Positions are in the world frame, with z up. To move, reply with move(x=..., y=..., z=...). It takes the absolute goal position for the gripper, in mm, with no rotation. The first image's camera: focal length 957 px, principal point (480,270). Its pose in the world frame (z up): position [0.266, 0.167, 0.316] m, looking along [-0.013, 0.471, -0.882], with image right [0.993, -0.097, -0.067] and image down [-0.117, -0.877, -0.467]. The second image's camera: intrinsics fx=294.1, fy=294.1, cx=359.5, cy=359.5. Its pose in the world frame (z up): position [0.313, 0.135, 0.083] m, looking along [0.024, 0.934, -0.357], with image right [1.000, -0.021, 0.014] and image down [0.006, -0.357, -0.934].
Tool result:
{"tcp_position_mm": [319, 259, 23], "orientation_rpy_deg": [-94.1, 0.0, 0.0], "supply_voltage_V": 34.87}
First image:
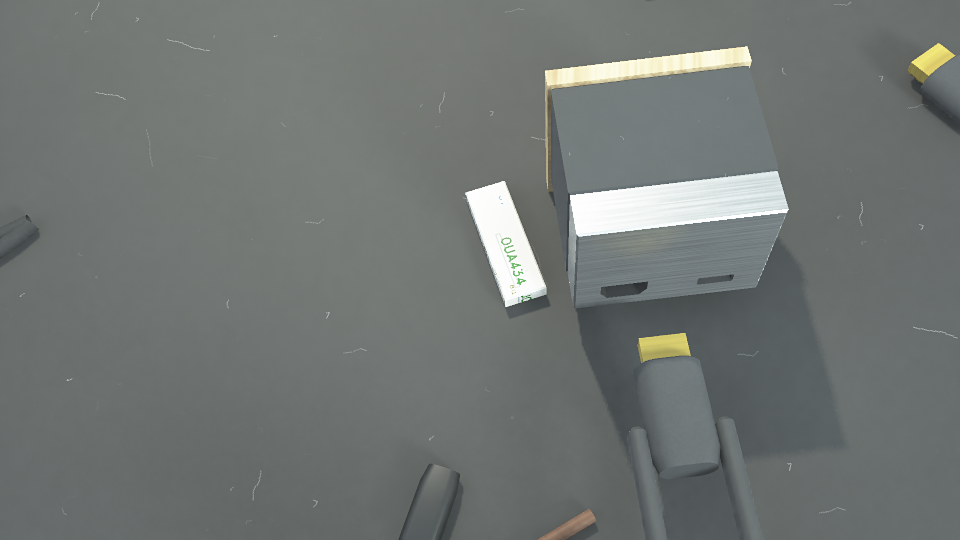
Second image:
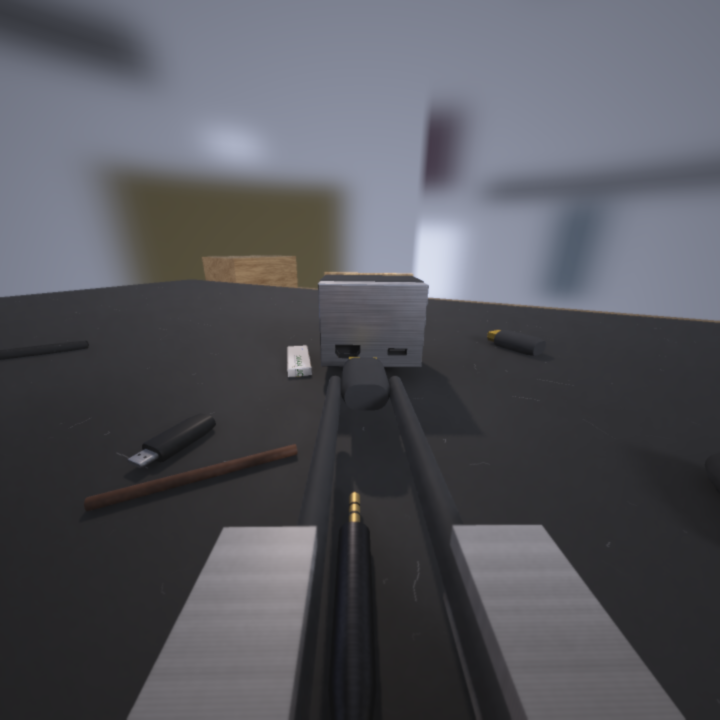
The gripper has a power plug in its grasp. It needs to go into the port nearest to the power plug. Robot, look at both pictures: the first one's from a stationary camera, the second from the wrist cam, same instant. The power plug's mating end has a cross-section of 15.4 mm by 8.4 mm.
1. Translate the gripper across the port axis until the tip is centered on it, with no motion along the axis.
move(x=310, y=259, z=24)
